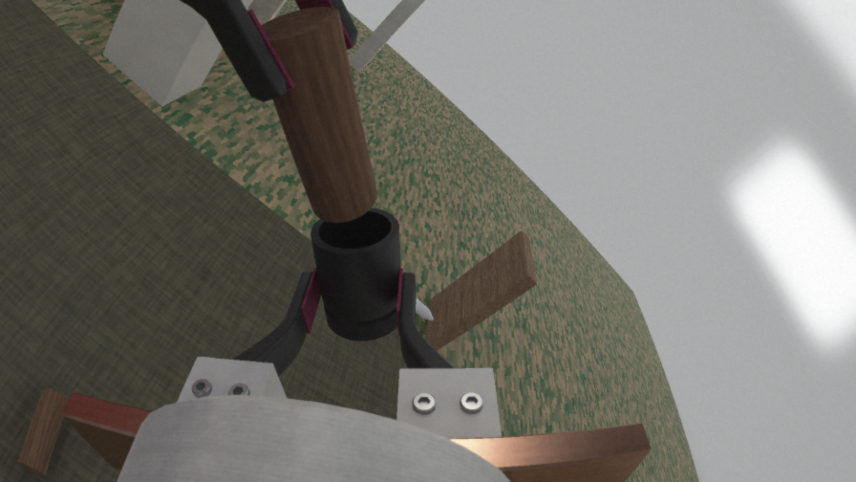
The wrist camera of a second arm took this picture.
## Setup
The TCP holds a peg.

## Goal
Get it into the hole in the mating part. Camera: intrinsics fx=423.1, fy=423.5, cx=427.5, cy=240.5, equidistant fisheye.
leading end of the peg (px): (344, 198)
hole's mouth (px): (354, 228)
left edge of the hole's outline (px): (318, 232)
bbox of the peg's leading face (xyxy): [312, 176, 377, 222]
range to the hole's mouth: 10.0 cm
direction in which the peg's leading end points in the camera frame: [0.08, 0.65, 0.75]
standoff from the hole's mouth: 7.4 mm
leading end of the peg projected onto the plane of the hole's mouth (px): (347, 225)
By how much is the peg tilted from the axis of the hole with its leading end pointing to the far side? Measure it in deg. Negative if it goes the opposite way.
14.9
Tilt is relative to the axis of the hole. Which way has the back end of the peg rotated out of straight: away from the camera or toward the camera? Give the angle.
Toward the camera, 14.9°
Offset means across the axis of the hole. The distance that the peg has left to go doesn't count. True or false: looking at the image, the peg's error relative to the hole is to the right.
False
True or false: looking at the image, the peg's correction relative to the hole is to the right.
True
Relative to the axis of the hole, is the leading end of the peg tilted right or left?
right
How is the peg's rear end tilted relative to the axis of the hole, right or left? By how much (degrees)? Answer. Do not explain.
left, 8.1°
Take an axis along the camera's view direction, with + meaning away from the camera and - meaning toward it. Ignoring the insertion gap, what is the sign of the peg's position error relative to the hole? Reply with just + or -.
+
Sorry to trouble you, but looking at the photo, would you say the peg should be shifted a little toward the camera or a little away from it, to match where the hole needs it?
toward
